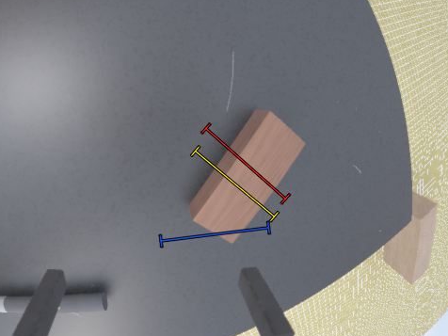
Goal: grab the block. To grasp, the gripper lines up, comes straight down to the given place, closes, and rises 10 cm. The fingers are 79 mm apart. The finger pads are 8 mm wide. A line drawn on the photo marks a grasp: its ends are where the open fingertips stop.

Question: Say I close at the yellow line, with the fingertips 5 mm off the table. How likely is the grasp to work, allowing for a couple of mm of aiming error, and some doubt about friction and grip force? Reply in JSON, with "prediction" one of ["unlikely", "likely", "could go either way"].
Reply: {"prediction": "likely"}
